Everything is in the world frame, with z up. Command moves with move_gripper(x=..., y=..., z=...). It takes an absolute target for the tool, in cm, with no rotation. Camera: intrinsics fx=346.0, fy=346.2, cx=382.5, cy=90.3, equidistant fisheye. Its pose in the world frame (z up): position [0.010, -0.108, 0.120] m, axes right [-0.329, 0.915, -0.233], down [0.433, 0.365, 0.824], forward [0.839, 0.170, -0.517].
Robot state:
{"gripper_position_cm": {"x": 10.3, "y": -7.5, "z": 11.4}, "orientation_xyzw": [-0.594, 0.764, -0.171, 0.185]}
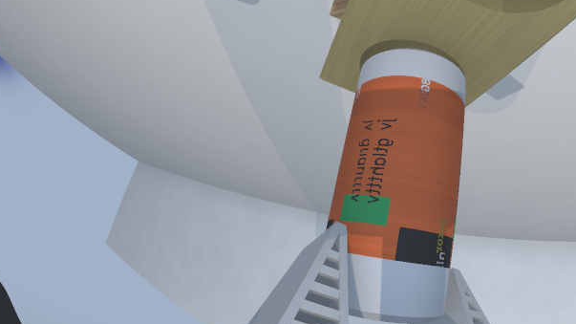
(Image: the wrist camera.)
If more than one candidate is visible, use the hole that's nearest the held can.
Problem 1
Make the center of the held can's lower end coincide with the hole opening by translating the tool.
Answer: move_gripper(x=10.7, y=-7.4, z=11.1)

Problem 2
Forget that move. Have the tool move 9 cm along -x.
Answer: move_gripper(x=1.3, y=-7.5, z=11.4)
